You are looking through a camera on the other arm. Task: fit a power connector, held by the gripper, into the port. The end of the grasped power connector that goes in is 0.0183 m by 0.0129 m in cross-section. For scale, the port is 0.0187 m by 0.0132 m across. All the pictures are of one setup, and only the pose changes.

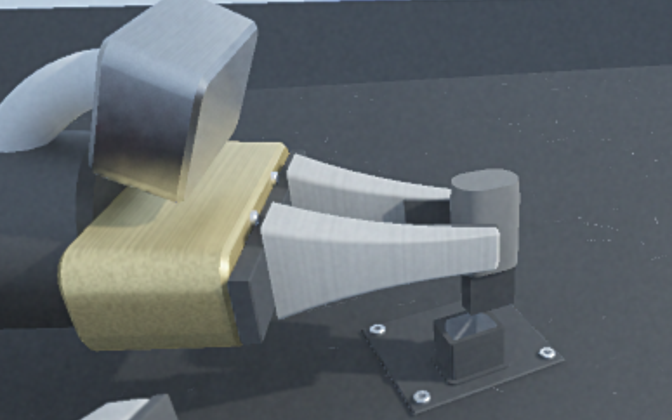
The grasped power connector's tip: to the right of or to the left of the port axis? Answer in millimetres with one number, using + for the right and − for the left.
6.6
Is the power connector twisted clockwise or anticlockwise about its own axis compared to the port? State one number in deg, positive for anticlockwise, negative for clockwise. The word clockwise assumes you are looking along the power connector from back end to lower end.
1
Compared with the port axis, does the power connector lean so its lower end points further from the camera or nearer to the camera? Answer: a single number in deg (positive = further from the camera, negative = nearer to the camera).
-1
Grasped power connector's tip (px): (484, 301)

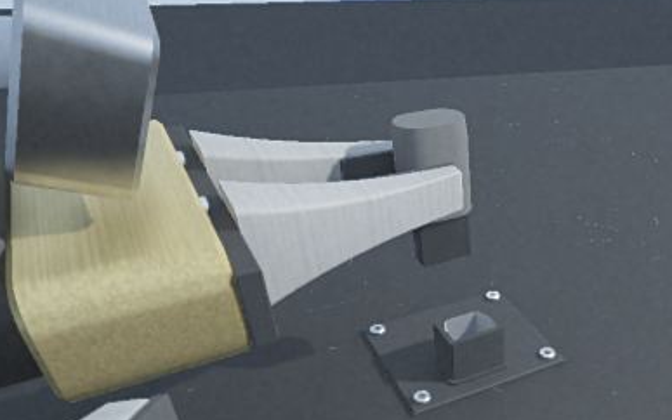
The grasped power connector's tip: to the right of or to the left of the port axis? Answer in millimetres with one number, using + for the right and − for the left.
-8.9
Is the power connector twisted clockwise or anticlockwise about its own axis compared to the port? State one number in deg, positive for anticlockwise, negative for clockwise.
1
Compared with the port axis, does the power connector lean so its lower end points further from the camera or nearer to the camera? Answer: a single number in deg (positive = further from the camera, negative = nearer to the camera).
0
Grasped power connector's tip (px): (440, 253)

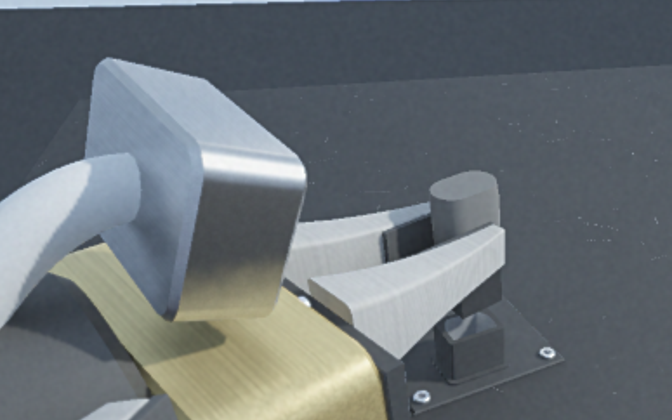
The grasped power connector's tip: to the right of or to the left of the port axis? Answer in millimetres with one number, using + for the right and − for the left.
2.0
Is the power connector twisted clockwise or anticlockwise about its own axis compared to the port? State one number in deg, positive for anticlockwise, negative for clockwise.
10
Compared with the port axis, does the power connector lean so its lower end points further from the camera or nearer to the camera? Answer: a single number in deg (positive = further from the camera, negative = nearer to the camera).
3
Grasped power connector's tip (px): (472, 302)

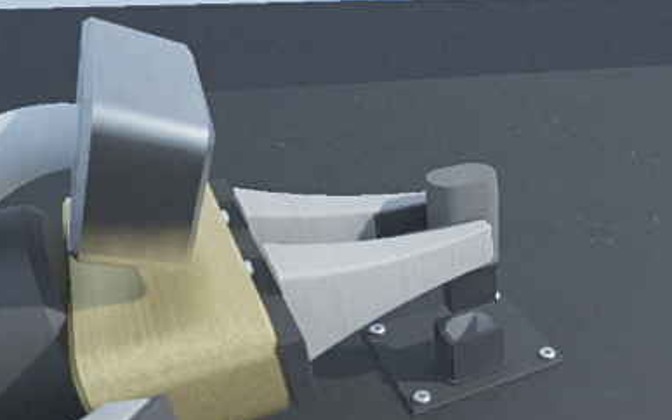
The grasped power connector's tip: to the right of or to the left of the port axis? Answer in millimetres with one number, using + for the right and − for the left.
0.0
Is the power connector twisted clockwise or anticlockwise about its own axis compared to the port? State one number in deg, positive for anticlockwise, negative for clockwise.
0
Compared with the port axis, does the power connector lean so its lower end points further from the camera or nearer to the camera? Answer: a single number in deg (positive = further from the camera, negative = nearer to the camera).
0
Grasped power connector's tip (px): (467, 298)

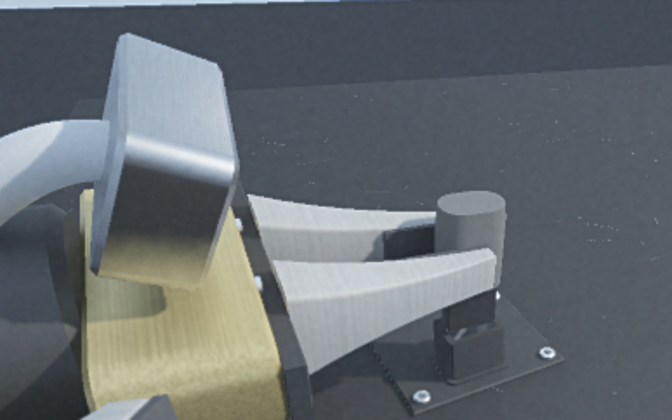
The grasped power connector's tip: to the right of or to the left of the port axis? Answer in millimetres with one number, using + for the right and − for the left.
-1.0
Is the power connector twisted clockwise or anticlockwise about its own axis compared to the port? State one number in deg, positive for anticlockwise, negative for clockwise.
-3
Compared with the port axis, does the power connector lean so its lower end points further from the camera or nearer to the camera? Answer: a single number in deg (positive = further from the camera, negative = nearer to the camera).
3
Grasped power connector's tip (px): (465, 317)

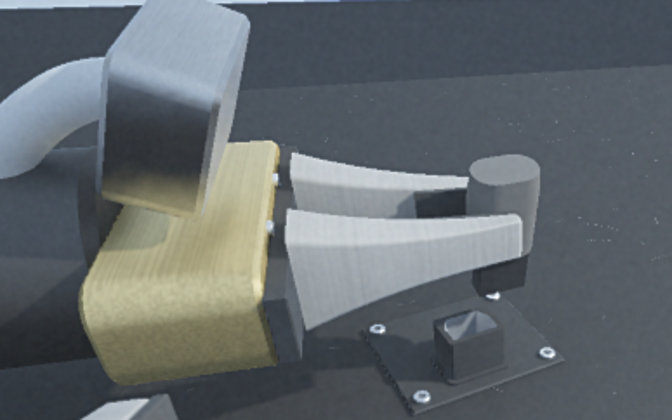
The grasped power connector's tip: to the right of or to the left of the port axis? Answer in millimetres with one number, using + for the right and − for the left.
10.7
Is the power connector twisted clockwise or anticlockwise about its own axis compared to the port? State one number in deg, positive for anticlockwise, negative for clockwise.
-4
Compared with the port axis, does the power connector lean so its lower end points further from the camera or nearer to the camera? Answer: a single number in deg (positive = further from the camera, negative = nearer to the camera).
11
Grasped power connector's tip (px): (495, 280)

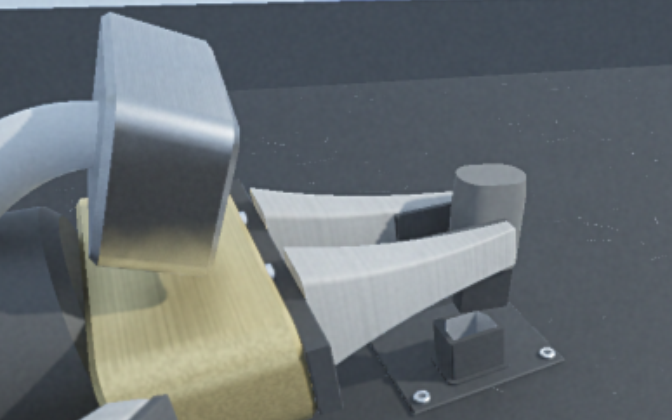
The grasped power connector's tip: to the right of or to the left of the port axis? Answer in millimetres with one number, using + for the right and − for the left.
3.5
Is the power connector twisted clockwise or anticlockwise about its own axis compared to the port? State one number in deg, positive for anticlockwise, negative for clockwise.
-3
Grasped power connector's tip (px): (476, 300)

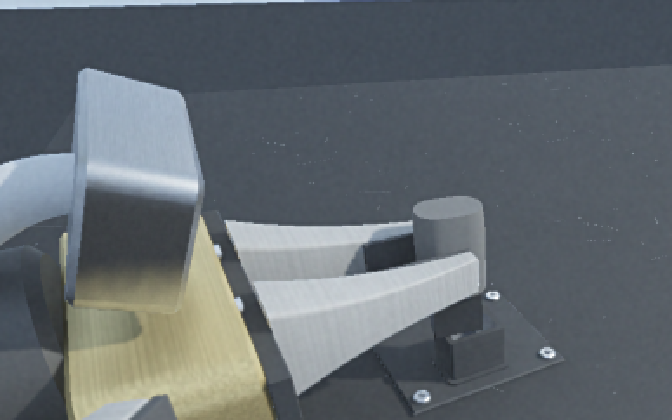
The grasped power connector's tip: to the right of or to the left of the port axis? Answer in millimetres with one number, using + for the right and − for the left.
-5.1
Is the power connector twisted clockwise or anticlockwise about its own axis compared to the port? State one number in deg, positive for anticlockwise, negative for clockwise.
-10
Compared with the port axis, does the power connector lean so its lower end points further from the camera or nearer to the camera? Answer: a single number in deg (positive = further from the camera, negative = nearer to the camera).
0
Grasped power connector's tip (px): (455, 324)
